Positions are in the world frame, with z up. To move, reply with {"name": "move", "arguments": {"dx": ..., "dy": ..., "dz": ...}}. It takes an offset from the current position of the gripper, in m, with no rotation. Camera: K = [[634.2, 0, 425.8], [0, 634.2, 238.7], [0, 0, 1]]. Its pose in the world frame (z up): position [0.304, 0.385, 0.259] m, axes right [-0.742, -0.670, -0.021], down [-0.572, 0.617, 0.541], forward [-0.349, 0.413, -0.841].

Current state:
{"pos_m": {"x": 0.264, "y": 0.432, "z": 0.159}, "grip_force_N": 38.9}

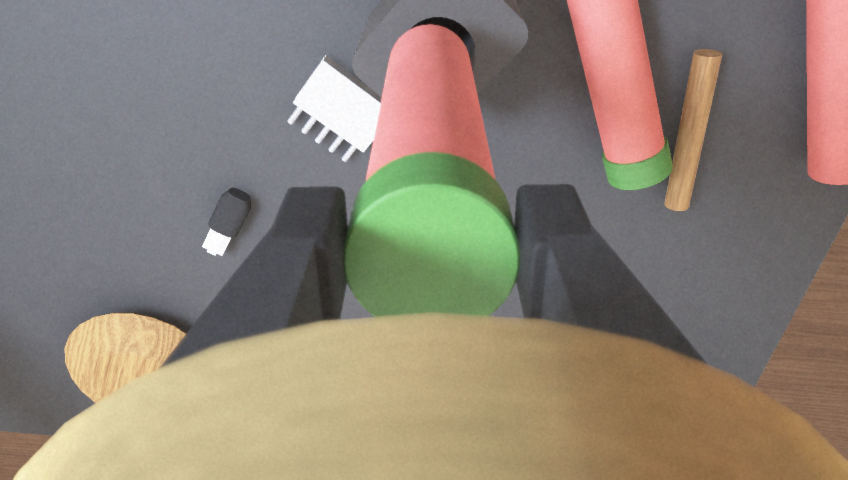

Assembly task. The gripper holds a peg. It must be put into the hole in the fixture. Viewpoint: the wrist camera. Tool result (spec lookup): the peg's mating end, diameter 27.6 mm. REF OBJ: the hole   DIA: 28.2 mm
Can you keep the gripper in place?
{"name": "move", "arguments": {"dx": 0.000, "dy": 0.000, "dz": 0.000}}
